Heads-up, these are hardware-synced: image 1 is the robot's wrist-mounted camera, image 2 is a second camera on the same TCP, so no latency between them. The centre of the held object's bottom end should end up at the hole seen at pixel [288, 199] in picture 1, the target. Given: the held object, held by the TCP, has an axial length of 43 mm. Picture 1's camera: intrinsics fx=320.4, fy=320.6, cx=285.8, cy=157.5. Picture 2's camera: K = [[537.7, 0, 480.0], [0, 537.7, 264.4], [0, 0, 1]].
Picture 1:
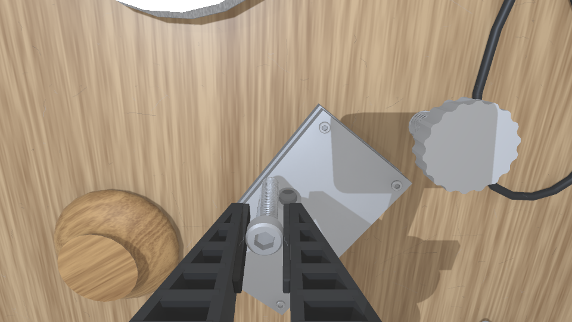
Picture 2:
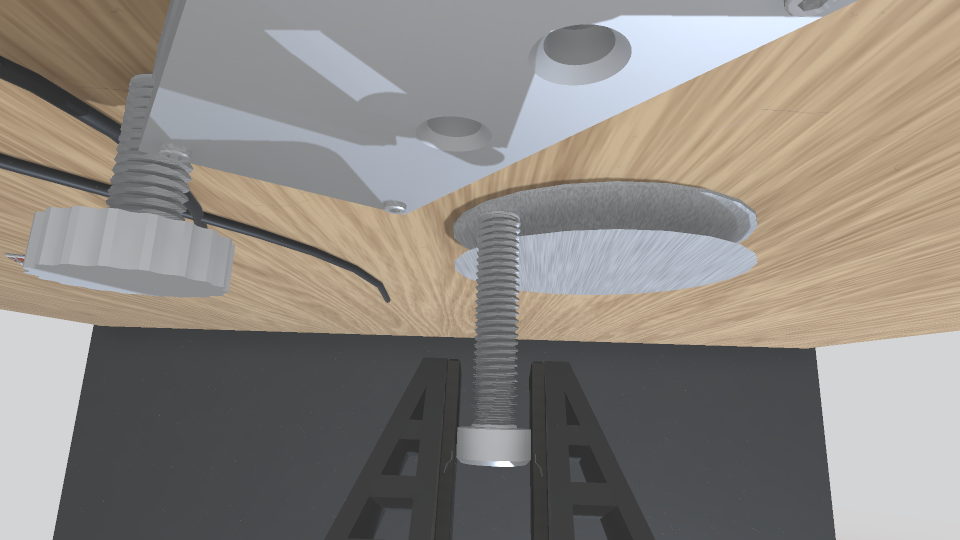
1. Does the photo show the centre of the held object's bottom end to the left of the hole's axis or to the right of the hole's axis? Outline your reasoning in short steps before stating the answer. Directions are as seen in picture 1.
Tip at [270, 184], hole at [288, 199]
Gap along the axis ≈ 10.4 mm
Pushed straight in, it lands at [271, 176]
Its miss has a component of 17.7 px left
Scale that way ≈ 2.06 px/mm
Offset = 17.7 / 2.06 = 8.6 mm
So: left
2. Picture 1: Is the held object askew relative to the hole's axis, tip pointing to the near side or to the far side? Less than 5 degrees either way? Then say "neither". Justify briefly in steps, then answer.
Tip at [270, 184]
30 mm back along its center line: [266, 219]
If it were straight, that would be at [266, 216]
The difference has a component of 2.9 px to the far side
At about 2.49 px/mm, that's 2.9 / 2.49 = 1.2 mm
Its back end leans asin(1.2 / 30) = 2° that way, so its tip points to the near side
So: neither
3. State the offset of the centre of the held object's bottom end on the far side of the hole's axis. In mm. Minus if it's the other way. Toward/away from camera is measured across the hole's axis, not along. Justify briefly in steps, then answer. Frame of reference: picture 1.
Picture 1: tip at [270, 184], hole at [288, 199]
Picture 2: tip at [499, 217], hole at [453, 135]
Let g be the gap along the axis, d the offset away from picture 1's camera, and s the offset to the right in picture 1
s ≈ -8.6 mm
In picture 1 it looks -6.7 mm out along the axis: 0.43 g + 0.9 d + 0.06 s = -6.7
In picture 2 it looks 14.3 mm out along the axis: 0.9 g - 0.44 d + 0.02 s = 14.3
Solving: g = 10.3 mm, d = -11.8 mm
So: -11.8
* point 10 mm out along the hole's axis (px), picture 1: [288, 208]
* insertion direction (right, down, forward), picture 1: [0.00, -0.31, 0.95]
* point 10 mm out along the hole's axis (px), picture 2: [451, 191]
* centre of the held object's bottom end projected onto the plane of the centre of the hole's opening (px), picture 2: [500, 165]
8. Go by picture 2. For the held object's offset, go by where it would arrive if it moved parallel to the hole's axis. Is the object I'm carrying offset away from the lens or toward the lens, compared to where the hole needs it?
It's offset away from the lens.
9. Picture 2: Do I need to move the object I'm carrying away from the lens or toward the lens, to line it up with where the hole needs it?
I need to move it toward the lens.
